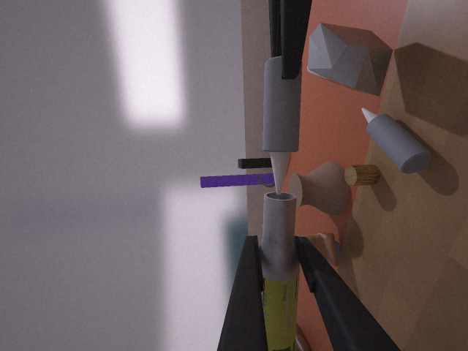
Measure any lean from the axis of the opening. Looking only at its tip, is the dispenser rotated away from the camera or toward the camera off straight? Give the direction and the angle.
Toward the camera, 4°
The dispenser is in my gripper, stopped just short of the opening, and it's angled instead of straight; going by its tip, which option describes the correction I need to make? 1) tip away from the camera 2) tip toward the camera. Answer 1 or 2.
1
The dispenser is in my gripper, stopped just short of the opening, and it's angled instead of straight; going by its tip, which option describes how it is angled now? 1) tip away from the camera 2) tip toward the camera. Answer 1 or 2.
2
